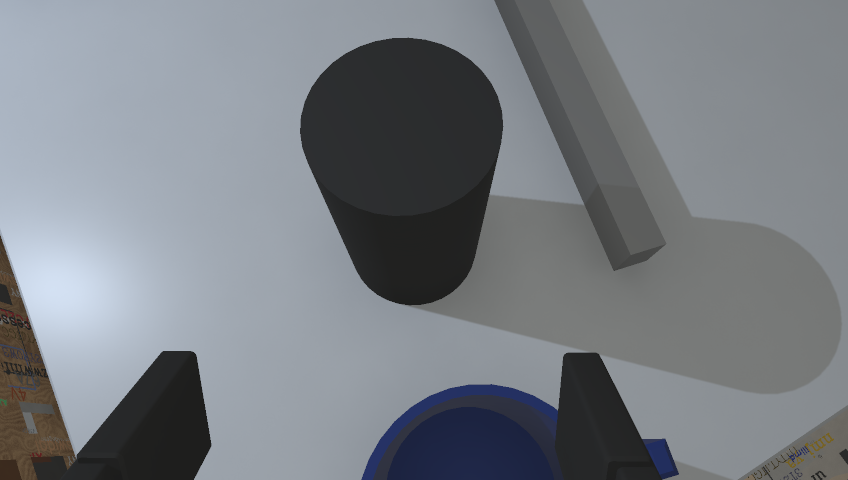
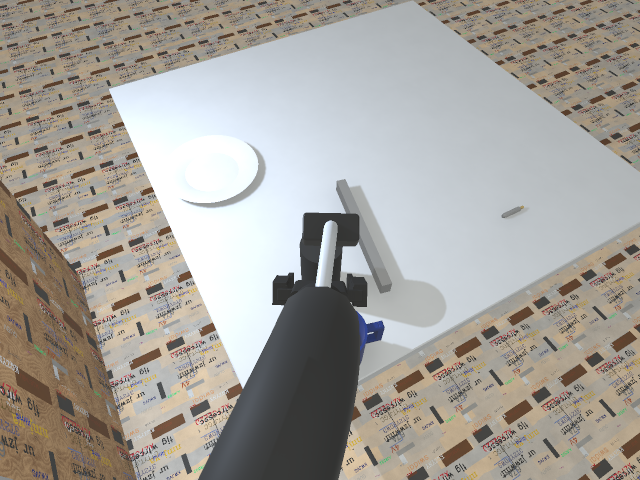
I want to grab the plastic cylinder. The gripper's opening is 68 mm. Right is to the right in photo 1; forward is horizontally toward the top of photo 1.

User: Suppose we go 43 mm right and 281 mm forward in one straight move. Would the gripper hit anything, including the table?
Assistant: No.
